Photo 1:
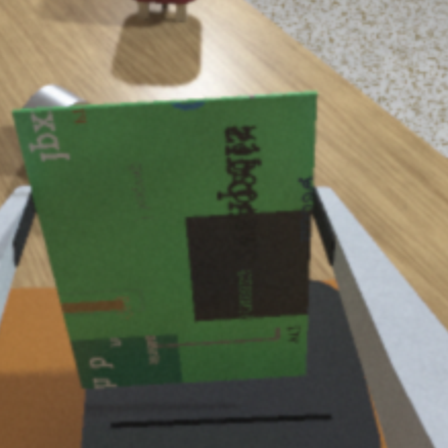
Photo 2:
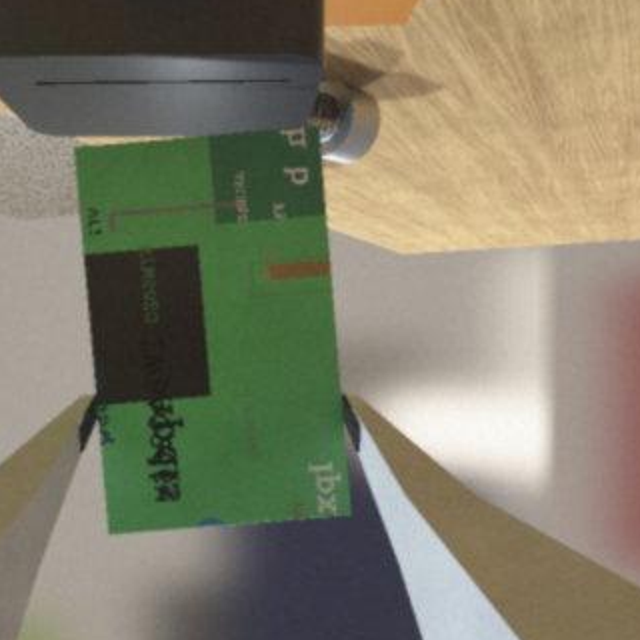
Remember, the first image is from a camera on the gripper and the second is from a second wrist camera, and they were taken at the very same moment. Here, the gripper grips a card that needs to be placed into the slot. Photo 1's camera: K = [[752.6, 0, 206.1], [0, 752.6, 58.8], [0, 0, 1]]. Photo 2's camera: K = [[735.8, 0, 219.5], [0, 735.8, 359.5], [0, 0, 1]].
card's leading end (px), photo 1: [193, 381]
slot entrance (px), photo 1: [222, 421]
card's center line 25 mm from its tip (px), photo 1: [186, 316]
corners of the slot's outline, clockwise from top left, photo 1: [113, 422], [328, 413], [329, 419], [113, 428]
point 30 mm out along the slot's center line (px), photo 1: [228, 346]
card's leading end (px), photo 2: [196, 136]
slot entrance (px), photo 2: [162, 82]
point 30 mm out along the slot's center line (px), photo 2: [162, 223]
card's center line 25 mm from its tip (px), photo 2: [206, 250]
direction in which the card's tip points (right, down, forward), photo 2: [-0.09, -1.00, -0.02]
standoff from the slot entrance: 10.5 mm
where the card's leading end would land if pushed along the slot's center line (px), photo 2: [196, 88]
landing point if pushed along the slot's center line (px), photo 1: [192, 405]

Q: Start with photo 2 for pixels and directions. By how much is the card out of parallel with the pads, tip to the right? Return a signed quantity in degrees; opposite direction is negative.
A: -5

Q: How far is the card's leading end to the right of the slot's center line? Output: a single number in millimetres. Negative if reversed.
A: 7.3

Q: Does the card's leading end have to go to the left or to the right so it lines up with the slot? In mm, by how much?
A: 7.3 mm left

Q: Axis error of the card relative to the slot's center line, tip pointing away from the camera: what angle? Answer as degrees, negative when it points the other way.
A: 1

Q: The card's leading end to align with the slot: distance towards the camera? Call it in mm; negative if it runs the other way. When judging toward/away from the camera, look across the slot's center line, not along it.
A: 3.8

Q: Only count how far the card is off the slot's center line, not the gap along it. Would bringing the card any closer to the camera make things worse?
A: No

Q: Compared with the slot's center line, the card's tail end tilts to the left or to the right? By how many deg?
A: 5° right

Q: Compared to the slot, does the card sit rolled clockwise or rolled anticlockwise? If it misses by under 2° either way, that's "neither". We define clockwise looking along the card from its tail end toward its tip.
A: neither

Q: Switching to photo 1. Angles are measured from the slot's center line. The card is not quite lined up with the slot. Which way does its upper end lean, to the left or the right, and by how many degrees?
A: To the left, 5°

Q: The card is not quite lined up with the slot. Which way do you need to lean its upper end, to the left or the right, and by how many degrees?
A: To the right, 5°

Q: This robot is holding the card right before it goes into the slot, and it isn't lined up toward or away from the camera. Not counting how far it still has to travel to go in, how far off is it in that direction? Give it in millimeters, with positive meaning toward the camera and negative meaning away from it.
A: -3.5 mm

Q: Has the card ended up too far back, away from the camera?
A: Yes
